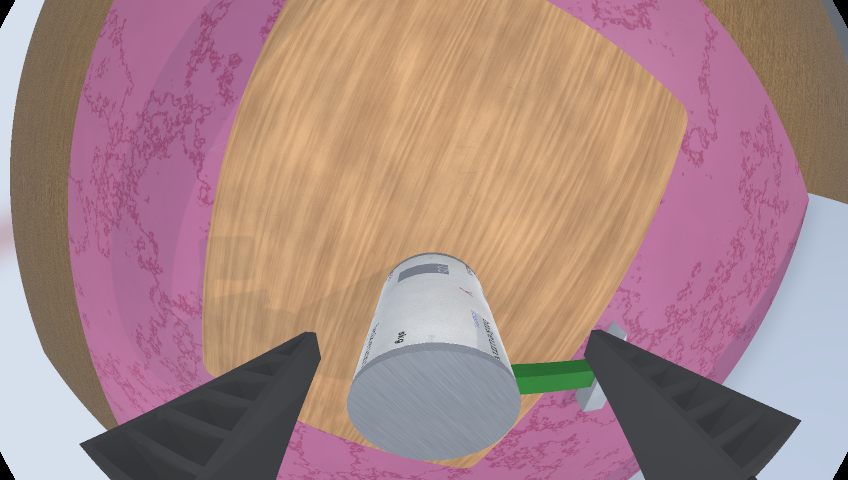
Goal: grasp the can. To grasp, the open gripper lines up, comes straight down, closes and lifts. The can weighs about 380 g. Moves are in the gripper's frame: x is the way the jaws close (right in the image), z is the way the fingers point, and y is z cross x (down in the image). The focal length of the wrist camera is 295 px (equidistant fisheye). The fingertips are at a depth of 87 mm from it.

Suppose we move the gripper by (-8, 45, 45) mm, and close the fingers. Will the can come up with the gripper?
Yes.

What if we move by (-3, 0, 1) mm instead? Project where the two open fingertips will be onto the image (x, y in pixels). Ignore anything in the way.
(311, 343) and (579, 342)

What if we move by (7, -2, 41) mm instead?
(363, 287) and (562, 287)
